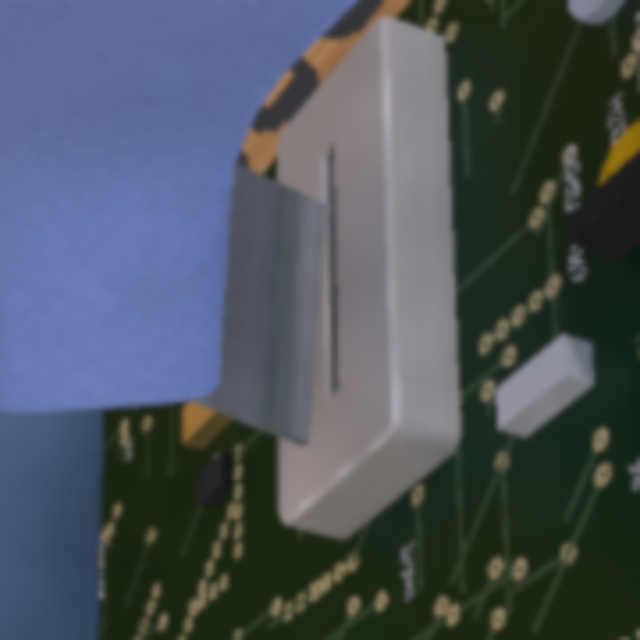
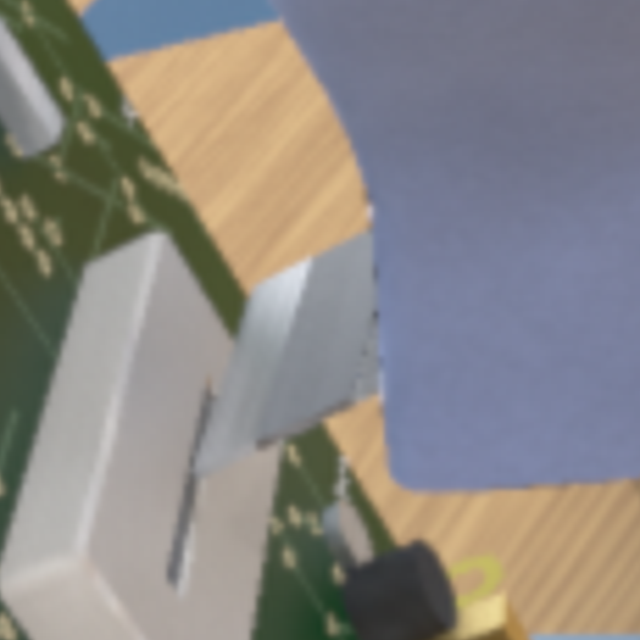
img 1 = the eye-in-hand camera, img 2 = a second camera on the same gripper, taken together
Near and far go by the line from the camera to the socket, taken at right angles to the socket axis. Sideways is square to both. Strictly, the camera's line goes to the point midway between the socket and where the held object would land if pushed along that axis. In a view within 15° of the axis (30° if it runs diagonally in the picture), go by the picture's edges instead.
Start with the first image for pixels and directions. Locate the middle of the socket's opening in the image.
[329, 269]
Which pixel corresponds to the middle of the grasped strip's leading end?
[316, 323]
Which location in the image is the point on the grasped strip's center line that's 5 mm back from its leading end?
[253, 296]
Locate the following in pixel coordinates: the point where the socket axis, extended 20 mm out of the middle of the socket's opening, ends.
[69, 188]
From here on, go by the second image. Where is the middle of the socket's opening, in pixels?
[196, 482]
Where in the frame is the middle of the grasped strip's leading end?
[227, 378]
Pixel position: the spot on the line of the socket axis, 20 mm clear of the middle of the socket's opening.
[527, 337]
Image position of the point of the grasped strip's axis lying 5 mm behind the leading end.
[302, 342]
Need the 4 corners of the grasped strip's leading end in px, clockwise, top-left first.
[253, 288], [258, 297], [198, 477], [192, 468]
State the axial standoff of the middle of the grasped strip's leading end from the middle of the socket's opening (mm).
2.3 mm
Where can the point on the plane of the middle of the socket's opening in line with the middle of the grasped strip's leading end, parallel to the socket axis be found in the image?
[191, 395]
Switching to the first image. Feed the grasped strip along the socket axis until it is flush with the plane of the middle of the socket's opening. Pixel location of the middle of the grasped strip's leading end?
[345, 332]
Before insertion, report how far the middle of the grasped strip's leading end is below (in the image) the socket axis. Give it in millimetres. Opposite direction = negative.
3.6
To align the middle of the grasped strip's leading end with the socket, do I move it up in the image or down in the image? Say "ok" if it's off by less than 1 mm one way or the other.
Up
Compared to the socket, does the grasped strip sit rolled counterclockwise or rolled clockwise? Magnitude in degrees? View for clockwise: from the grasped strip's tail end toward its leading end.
Clockwise, 1 deg
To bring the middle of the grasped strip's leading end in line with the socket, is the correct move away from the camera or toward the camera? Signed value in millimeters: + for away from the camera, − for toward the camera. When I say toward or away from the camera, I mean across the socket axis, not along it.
5.4
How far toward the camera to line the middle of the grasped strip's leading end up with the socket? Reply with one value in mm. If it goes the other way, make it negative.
-5.4
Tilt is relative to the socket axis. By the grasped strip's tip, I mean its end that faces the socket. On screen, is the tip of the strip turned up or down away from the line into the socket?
down
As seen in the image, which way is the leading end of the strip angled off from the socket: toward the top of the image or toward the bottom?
bottom
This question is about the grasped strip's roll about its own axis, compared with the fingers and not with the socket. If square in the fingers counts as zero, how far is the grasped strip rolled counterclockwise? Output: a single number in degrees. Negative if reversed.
-15
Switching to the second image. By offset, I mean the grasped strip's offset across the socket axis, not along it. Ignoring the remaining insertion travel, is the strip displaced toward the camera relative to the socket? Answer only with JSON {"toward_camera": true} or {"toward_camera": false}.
{"toward_camera": false}
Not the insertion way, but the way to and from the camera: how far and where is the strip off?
4.8 mm too far from the camera
